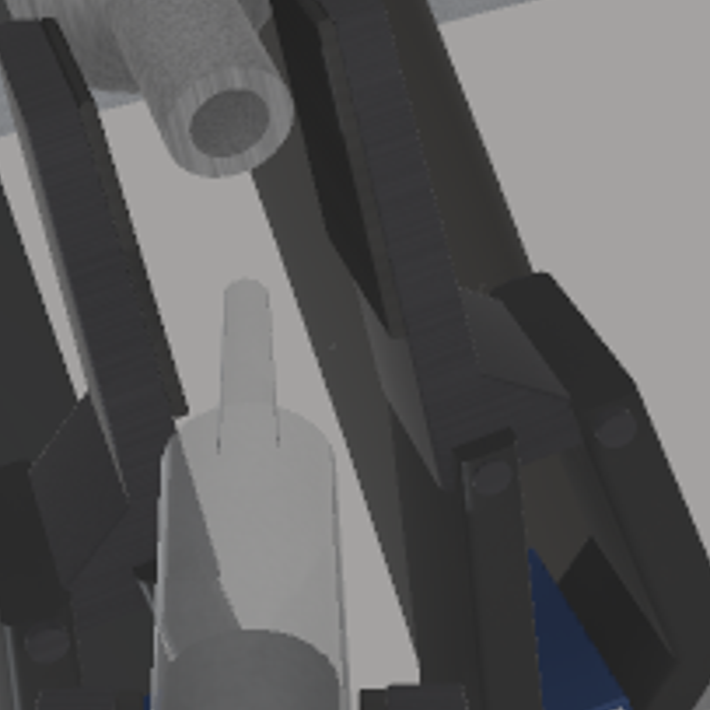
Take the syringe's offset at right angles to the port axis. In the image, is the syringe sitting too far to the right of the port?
No

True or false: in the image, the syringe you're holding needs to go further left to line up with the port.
False

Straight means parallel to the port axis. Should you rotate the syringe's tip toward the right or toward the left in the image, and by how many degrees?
Toward the left, 15°

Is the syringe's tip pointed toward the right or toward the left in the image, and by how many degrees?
Toward the right, 15°

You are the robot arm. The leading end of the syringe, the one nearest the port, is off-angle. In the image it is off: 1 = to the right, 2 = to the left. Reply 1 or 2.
1

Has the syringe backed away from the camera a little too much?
Yes

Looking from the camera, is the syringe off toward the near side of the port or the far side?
Far side

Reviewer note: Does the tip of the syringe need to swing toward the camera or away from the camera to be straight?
The tip needs to swing 9° toward the camera.

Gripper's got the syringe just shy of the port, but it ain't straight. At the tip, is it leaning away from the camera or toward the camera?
Away
